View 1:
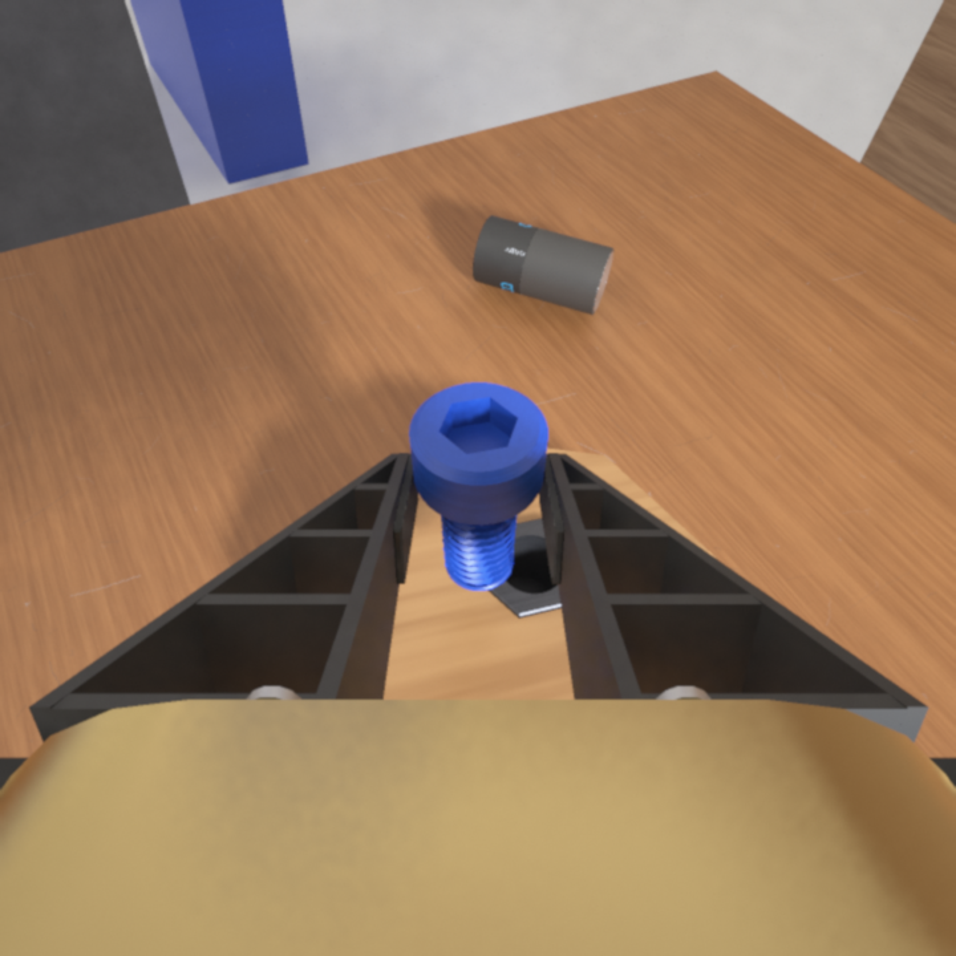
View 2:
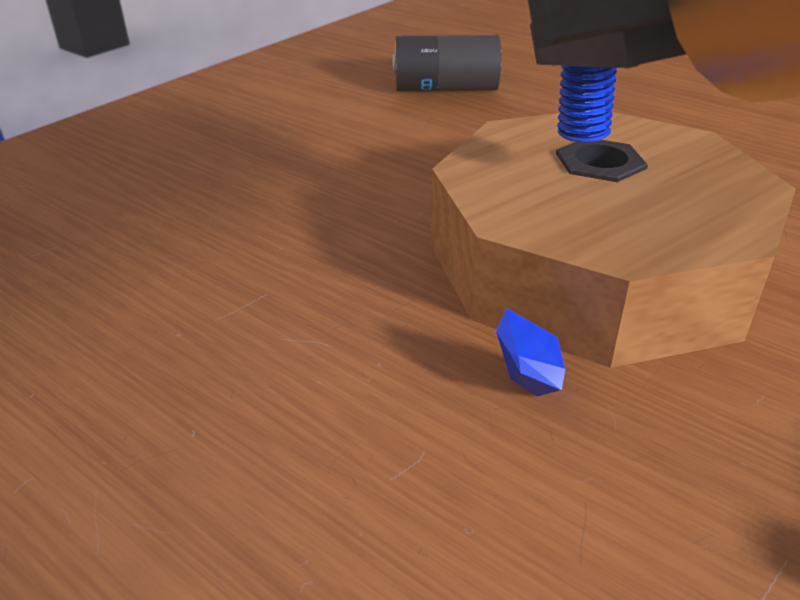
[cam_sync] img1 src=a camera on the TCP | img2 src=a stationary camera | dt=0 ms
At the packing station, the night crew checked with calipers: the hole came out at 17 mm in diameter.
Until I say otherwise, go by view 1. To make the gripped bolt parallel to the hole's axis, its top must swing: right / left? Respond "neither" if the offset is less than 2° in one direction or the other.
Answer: right
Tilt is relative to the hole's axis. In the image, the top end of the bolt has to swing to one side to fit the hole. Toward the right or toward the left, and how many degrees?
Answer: Toward the right, 3°
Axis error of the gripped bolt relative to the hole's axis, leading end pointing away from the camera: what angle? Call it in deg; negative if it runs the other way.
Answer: -2
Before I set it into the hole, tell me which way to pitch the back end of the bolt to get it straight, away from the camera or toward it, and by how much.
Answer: Toward the camera by 2°
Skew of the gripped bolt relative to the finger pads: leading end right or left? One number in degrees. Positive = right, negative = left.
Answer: 0
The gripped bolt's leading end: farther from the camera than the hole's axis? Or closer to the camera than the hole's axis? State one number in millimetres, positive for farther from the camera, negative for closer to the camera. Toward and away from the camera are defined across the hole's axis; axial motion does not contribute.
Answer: -10
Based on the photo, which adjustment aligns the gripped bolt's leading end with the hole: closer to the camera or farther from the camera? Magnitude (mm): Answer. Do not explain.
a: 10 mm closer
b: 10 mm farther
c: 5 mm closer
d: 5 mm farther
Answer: b
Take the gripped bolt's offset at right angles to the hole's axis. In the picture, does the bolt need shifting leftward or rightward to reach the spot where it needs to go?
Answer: It needs shifting rightward.
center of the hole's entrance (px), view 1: x=532, y=563
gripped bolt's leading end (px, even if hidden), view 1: x=478, y=562
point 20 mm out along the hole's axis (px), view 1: x=541, y=520
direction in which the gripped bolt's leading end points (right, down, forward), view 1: [0.00, 0.61, 0.79]
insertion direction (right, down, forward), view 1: [-0.05, 0.57, 0.82]
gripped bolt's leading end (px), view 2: x=583, y=132
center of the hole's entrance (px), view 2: x=601, y=156
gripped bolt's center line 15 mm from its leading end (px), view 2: x=587, y=83
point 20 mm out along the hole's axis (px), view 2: x=611, y=96
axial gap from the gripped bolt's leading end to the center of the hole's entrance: 14 mm
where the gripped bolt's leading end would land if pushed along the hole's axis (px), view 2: x=577, y=174
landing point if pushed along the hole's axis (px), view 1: x=476, y=590
